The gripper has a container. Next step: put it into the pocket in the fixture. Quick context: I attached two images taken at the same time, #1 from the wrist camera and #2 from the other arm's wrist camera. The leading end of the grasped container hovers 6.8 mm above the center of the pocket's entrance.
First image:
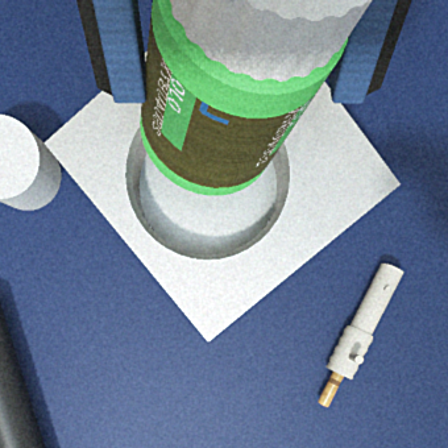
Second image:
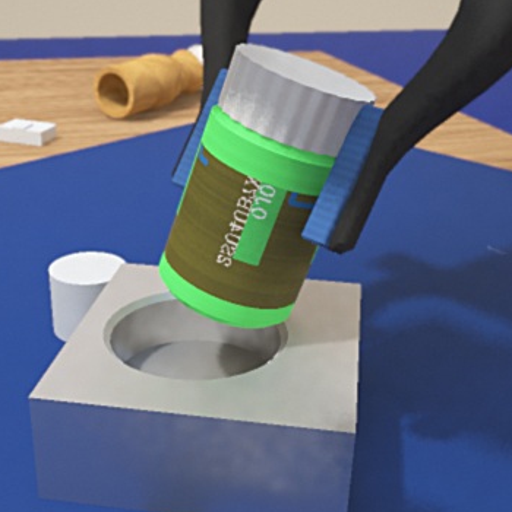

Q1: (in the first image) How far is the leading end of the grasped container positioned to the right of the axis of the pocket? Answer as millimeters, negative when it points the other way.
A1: 0
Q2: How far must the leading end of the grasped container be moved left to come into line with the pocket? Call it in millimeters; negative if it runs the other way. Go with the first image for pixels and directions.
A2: 0
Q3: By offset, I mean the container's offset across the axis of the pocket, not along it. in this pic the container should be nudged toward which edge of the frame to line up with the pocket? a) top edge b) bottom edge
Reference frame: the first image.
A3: b
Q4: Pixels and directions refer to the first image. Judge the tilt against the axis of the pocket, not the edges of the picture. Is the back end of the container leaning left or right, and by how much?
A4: Right, 12°
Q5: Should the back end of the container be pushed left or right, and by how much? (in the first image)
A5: Left, 12°
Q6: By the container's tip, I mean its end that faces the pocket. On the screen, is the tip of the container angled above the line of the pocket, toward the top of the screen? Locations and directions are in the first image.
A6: No
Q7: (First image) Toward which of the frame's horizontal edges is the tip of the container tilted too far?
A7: Toward the bottom edge
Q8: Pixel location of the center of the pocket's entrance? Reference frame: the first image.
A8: (207, 176)
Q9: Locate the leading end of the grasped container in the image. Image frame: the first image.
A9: (207, 134)
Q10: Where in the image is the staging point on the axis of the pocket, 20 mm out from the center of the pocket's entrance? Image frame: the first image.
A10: (207, 154)
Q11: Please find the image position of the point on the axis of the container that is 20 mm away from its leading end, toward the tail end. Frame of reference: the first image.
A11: (226, 80)
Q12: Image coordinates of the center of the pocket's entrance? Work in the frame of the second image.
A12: (196, 330)
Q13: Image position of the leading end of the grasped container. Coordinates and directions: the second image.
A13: (223, 293)
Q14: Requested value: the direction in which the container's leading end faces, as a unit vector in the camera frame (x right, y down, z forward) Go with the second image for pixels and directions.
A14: [-0.33, 0.85, 0.41]
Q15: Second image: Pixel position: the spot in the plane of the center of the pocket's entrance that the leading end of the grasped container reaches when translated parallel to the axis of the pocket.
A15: (222, 319)
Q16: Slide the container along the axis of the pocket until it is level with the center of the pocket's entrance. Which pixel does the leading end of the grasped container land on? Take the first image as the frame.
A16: (207, 143)
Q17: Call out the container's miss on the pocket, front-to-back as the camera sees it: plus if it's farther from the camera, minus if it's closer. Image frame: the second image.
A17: +5 mm
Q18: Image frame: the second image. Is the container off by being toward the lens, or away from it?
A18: Away from the lens, 5 mm.
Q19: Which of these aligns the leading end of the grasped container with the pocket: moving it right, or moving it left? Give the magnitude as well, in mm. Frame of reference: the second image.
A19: 6 mm left
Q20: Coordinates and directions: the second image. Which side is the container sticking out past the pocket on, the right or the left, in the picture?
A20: right
